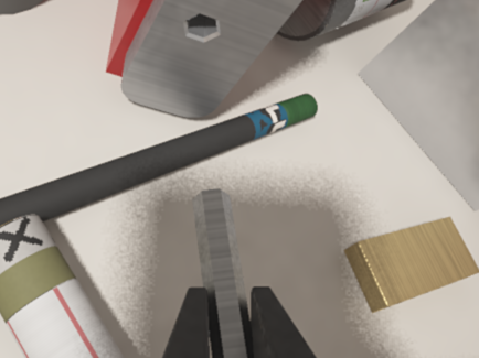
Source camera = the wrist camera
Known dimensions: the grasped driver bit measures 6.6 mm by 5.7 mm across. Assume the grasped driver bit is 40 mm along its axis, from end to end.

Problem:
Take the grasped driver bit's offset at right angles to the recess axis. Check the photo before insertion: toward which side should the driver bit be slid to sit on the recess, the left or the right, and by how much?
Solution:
The left, 3.1 mm

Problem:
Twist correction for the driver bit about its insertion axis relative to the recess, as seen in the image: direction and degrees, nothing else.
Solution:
clockwise 23.8°

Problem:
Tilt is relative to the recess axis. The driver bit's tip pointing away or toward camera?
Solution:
toward

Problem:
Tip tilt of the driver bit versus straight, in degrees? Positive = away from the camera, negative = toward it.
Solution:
-3.3°

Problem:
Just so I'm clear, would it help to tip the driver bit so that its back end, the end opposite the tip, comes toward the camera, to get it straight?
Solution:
Yes

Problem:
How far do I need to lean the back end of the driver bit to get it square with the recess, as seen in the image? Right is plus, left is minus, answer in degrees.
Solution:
-9.5°

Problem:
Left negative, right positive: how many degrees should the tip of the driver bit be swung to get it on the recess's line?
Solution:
9.5°
